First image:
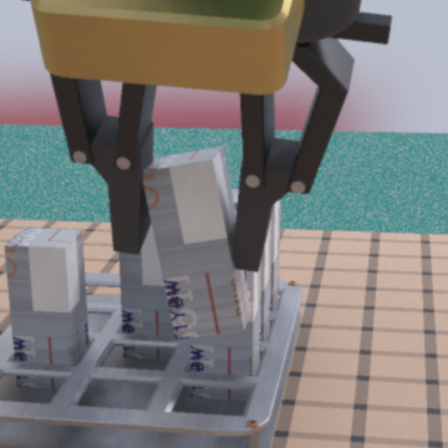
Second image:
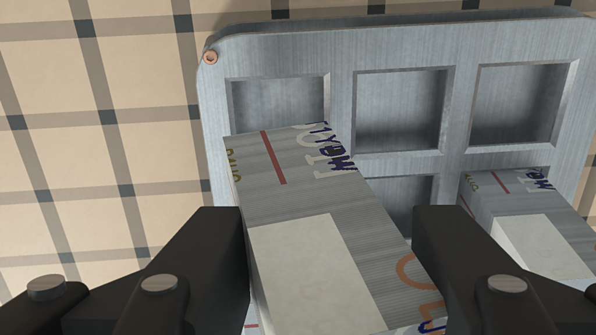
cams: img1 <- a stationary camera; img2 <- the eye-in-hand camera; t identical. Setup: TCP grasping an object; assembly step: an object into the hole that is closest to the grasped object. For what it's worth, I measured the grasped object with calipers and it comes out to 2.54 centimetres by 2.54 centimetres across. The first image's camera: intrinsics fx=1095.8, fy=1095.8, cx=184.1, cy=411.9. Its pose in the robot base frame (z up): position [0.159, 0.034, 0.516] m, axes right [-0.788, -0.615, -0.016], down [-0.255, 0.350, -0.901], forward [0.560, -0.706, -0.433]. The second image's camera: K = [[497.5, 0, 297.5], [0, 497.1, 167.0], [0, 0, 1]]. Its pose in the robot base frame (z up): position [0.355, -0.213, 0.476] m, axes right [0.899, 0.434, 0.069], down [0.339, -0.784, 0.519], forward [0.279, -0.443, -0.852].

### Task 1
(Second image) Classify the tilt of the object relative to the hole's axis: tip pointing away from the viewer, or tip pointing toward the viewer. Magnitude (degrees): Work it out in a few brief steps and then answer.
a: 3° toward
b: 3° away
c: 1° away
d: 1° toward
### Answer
If it were straight, the object would be seen about 32° from end-on
It's seen about 35° from end-on
Its back end leans 35 - 32 = 3° away from the viewer, so its tip points toward the viewer
So: a
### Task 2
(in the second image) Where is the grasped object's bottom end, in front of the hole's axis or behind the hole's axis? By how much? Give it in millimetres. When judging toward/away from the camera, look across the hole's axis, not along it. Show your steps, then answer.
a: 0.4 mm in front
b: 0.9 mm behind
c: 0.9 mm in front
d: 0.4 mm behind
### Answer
The second image: tip at [278, 172], hole at [279, 122]
The first image: tip at [215, 323], hole at [211, 396]
Let g be the gap along the axis, d the offset away from the second image's camera, and s the offset to the right in the second image
s ≈ -1.5 mm
In the second image it looks 12.5 mm out along the axis: 0.44 g + 0.9 d + 0.01 s = 12.5
In the first image it looks 27.1 mm out along the axis: 0.91 g + 0.42 d + 0.06 s = 27.1
Solving: g = 30.3 mm, d = -0.9 mm
So: c
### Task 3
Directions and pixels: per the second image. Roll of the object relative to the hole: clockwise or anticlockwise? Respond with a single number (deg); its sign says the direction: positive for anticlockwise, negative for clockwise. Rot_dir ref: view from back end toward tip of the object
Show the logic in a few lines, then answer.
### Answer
Across its tip, its midline runs from [228, 180] to [326, 164]
Matched to the hole, that would run from [228, 180] to [326, 164]
So it's rolled about 0°
So: 0
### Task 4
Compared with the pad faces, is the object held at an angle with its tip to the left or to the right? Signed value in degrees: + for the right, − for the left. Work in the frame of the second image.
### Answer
-17
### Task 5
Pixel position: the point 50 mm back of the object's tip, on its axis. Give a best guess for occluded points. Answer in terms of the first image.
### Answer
[189, 191]
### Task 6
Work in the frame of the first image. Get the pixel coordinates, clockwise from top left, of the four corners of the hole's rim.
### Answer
[183, 380], [251, 384], [242, 414], [169, 409]
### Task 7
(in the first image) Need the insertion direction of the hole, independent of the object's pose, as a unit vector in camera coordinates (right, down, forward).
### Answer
[0.02, 0.90, 0.43]
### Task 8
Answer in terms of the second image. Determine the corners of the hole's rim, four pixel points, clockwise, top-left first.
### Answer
[230, 82], [324, 77], [324, 158], [239, 163]
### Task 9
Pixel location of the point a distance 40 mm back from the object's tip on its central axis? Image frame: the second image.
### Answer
[324, 286]
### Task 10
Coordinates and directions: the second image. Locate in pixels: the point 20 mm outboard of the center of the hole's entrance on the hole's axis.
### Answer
[282, 155]
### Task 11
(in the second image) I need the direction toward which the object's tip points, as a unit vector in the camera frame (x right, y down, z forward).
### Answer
[-0.25, -0.53, 0.81]
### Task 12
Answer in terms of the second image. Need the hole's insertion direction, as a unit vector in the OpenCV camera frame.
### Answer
[-0.07, -0.52, 0.85]
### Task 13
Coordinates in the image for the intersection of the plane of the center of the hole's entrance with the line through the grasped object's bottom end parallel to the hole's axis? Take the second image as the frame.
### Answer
[274, 119]
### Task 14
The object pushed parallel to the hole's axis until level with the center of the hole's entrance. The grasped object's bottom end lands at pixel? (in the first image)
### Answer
[215, 398]
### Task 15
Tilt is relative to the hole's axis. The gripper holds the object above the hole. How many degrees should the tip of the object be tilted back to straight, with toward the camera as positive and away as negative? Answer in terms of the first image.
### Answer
-4°
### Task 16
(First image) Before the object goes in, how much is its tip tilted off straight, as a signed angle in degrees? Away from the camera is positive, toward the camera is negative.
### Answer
-4°
